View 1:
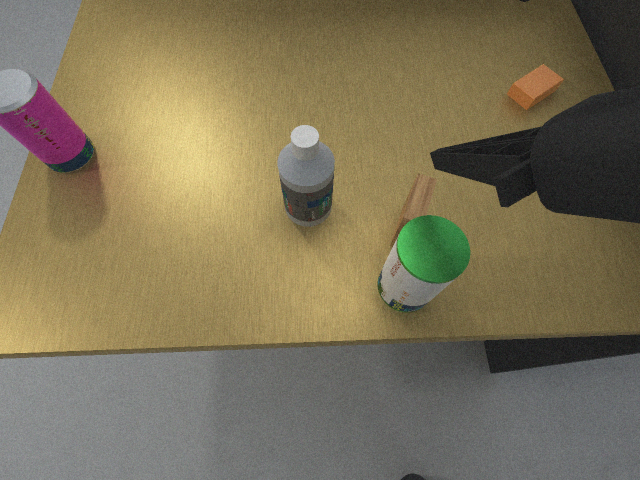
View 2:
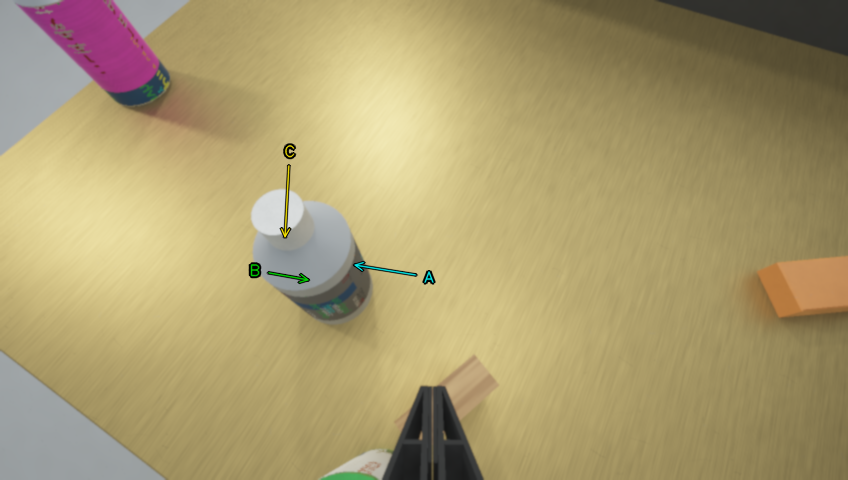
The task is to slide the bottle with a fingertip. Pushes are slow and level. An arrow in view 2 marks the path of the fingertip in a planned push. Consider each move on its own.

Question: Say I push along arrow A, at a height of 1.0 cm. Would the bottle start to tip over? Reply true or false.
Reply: false

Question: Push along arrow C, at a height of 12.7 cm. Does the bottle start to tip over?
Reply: Yes

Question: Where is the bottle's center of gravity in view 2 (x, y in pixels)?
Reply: (319, 265)
